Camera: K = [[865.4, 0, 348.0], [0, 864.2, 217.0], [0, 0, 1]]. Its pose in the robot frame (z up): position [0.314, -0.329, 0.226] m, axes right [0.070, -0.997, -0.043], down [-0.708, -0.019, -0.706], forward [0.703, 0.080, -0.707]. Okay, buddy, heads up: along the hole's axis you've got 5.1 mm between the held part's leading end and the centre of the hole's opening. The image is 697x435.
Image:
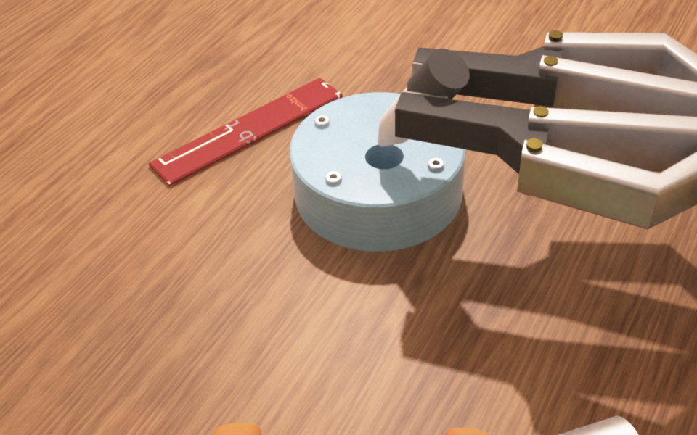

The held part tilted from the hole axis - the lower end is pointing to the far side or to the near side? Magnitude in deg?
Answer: 19 degrees to the far side
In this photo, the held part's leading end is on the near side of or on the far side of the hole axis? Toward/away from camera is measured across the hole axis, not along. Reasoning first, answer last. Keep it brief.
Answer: Lower end at (381, 143), hole at (384, 156)
Gap along the axis ≈ 5.1 mm
Pushed straight in, it lands at (381, 153)
Its miss has a component of 2.5 px to the far side
Scale that way ≈ 1.84 px/mm
Offset = 2.5 / 1.84 = 1.4 mm
Final answer: Far side
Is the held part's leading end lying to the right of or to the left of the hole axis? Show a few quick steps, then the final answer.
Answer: Lower end at (381, 143), hole at (384, 156)
Gap along the axis ≈ 5.1 mm
Pushed straight in, it lands at (381, 153)
Its miss has a component of 2.5 px left
Scale that way ≈ 2.8 px/mm
Offset = 2.5 / 2.8 = 0.9 mm
Final answer: Left
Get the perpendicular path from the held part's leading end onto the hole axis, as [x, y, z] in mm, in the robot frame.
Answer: [-1.3, -1.0, 0.0]
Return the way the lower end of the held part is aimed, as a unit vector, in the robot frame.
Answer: [0.27, 0.45, -0.85]
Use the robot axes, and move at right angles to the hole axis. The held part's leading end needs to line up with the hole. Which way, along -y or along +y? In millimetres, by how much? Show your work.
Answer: Move right ≈ 0.9 mm, along [0.05, -1.00, 0.00]
Move to the far side ≈ -1.3 mm, along [1.00, 0.05, 0.00]
y: 0.9 × -1.0 + -1.3 × 0.05 = -1.0 mm
Final answer: 1.0 mm -y
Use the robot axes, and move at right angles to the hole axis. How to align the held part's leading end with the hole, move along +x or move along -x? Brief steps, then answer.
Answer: Move right ≈ 0.9 mm, along [0.05, -1.00, 0.00]
Move to the far side ≈ -1.3 mm, along [1.00, 0.05, 0.00]
x: 0.9 × 0.05 + -1.3 × 1.0 = -1.3 mm
Final answer: -x
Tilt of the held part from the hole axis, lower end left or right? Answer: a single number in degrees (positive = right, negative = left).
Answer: -26
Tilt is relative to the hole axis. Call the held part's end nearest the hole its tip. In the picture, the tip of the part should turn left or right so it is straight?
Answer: right
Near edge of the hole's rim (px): (384, 169)
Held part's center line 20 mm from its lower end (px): (407, 114)
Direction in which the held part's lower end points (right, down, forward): [-0.40, 0.40, 0.82]
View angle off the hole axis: 49 degrees
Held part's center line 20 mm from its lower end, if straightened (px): (380, 97)
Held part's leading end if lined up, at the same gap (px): (384, 145)
